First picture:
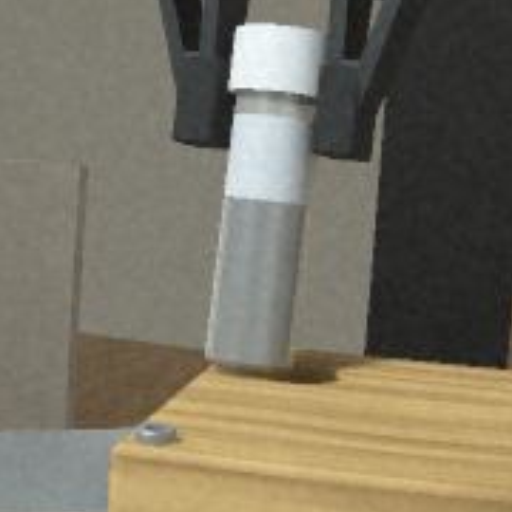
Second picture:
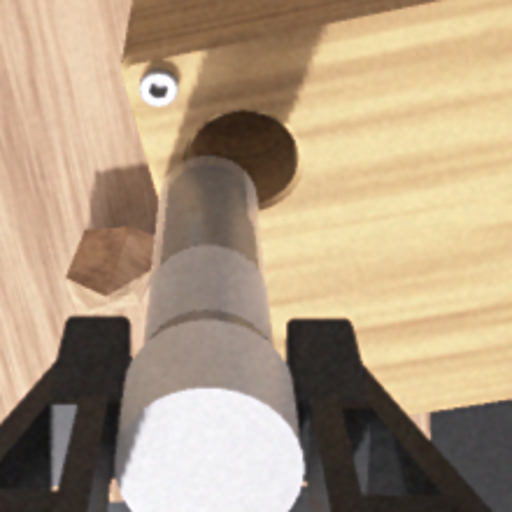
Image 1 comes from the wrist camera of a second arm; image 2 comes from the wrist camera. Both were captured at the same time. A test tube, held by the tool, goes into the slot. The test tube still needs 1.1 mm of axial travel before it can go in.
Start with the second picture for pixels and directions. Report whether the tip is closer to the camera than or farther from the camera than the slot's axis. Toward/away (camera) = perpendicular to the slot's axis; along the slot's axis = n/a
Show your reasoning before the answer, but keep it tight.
The second picture: tip at [208, 197], slot at [243, 162]
The first picture: tip at [248, 365], slot at [291, 371]
Let g be the gap along the axis, d the offset away from the second picture's camera, and s the offset to the right in the second picture
s ≈ -6.1 mm
In the second picture it looks 5.3 mm out along the axis: 0.54 g + 0.84 d + 0.03 s = 5.3
In the first picture it looks 0.4 mm out along the axis: 0.98 g - 0.2 d - 0.07 s = 0.4
Solving: g = 1.2 mm, d = 5.8 mm
So: farther
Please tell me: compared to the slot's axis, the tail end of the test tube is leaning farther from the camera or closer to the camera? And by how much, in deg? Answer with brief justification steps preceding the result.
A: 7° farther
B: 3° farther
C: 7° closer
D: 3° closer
If it were straight, the test tube would be seen about 34° from end-on
It's seen about 27° from end-on
Its tail end leans 34 - 27 = 7° closer to the camera, so its tip points farther from the camera
So: C
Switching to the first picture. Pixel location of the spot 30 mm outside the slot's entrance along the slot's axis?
[303, 208]
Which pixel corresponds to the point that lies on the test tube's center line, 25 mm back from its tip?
[265, 228]
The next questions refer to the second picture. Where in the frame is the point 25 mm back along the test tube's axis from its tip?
[208, 280]
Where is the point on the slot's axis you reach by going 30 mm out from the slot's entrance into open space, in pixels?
[254, 284]
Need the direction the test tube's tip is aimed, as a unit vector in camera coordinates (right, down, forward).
[0.04, -0.28, 0.96]
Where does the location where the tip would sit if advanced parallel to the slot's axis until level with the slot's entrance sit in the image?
[207, 193]
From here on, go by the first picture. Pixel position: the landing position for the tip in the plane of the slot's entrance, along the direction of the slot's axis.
[248, 371]
